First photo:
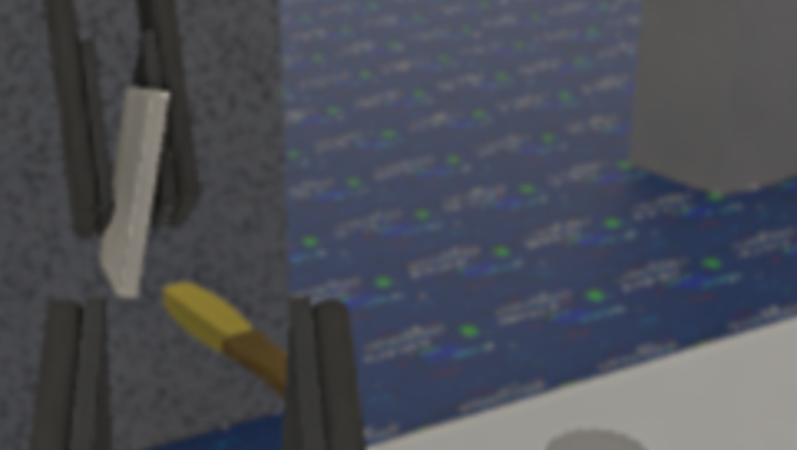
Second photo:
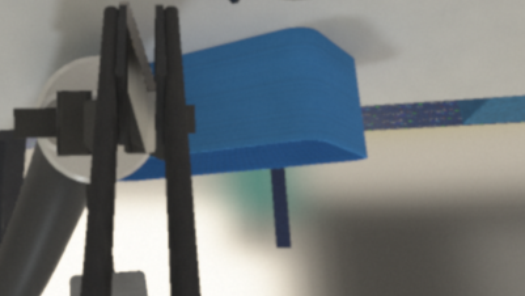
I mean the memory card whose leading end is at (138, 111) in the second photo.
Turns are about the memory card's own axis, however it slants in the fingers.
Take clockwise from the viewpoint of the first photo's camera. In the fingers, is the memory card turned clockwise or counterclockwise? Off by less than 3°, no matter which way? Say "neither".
Clockwise
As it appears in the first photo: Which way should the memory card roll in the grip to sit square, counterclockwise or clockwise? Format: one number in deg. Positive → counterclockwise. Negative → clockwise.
15
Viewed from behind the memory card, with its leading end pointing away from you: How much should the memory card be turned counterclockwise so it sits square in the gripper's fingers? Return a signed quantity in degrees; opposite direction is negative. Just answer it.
-15
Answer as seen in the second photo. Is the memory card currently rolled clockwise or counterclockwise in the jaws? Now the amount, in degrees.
15° counterclockwise
